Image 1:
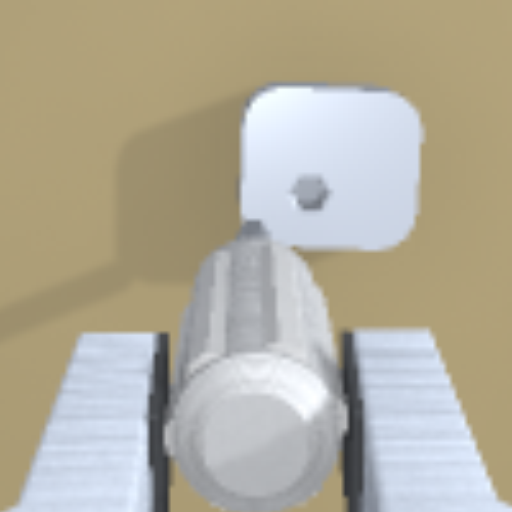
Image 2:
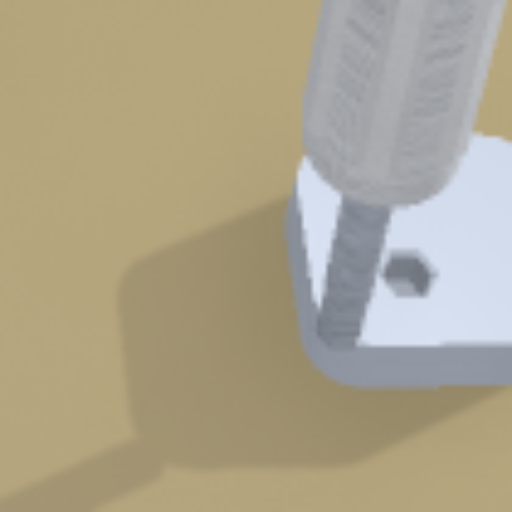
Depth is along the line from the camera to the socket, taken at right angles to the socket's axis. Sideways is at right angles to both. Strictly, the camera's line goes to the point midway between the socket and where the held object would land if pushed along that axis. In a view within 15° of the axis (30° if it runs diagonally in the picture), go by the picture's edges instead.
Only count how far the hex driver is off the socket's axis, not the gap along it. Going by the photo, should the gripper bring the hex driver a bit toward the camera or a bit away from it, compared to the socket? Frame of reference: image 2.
A bit away from the camera, 10 mm.
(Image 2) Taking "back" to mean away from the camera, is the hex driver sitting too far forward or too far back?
too far forward
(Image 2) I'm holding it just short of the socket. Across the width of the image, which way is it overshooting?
To the left.
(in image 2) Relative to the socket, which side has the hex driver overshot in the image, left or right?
Left
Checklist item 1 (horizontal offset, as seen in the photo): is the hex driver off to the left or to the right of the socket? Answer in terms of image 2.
Left
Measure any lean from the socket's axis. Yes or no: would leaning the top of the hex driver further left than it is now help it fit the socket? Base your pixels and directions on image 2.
no
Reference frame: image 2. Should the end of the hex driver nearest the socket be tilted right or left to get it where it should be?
left
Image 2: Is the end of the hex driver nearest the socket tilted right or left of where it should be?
right
